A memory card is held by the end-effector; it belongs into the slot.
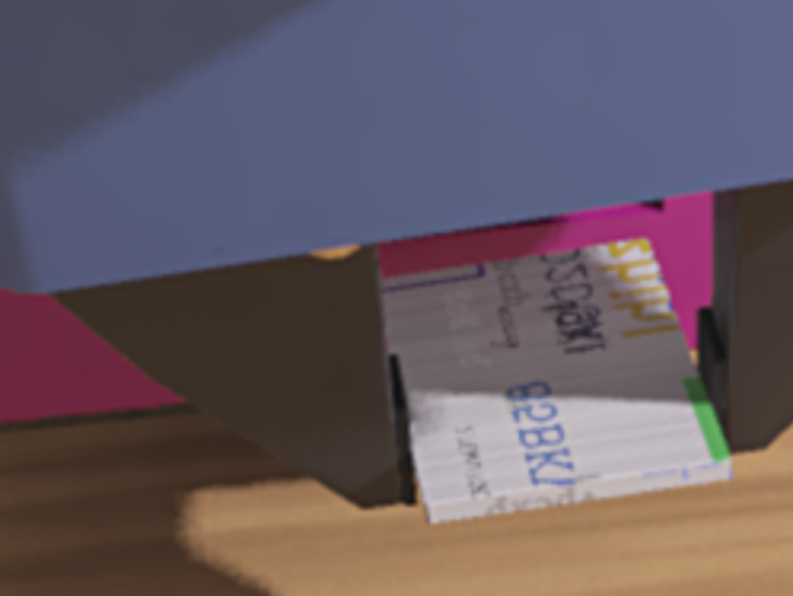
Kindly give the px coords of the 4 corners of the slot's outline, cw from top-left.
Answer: [385, 214], [664, 185], [663, 212], [386, 240]

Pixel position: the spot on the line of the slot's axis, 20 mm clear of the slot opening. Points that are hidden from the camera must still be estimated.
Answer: [574, 361]

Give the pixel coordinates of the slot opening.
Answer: [525, 213]

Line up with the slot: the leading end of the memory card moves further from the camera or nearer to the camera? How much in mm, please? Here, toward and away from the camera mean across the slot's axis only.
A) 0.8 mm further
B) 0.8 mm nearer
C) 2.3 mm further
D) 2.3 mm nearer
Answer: D

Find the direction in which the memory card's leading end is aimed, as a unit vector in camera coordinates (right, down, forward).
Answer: [-0.03, -0.37, 0.93]

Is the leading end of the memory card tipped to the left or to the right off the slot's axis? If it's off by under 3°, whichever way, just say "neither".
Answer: neither

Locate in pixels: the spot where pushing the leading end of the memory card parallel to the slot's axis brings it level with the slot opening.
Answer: [502, 241]

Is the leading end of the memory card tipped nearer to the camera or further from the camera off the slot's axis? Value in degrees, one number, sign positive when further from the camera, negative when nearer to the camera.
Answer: +6

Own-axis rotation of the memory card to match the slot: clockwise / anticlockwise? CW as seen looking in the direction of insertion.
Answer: Clockwise

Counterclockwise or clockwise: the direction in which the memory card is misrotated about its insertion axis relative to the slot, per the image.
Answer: counterclockwise

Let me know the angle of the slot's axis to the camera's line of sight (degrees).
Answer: 39°

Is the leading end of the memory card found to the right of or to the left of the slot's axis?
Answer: Left

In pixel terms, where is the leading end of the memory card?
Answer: [511, 268]

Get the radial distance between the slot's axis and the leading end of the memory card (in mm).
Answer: 3.5 mm
